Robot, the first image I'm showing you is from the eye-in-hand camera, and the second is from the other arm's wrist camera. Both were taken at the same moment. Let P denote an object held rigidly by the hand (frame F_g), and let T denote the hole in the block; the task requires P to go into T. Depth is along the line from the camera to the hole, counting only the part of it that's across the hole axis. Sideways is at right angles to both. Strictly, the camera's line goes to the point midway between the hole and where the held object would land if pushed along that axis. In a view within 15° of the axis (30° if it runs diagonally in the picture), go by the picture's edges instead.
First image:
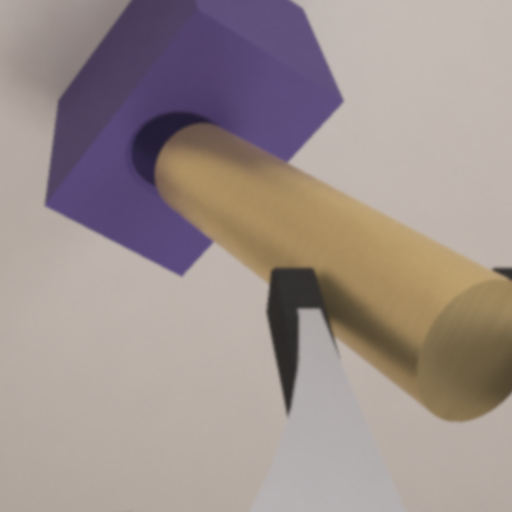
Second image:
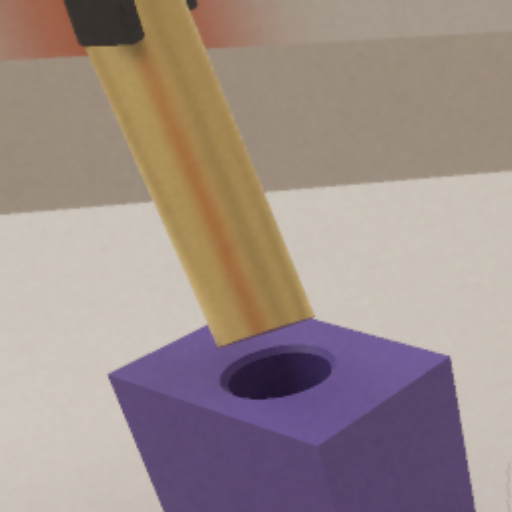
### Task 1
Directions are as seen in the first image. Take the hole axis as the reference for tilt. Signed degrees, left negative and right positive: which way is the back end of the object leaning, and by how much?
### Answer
+23.8°
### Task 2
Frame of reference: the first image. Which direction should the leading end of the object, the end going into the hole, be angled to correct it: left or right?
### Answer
right
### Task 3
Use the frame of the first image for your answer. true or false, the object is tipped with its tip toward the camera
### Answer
false
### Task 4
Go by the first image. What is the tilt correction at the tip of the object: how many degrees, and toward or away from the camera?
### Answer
13.2° toward the camera
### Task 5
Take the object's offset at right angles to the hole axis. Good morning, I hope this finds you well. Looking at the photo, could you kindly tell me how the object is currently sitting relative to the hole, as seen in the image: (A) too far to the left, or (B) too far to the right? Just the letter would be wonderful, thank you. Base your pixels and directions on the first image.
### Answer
B
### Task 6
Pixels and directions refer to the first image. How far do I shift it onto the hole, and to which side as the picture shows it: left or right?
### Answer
3.8 mm to the left
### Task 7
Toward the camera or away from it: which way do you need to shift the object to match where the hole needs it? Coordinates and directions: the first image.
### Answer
Away
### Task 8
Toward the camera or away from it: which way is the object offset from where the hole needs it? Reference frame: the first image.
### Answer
Toward
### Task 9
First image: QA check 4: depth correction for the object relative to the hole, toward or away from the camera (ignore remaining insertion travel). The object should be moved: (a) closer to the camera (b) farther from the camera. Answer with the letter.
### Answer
b
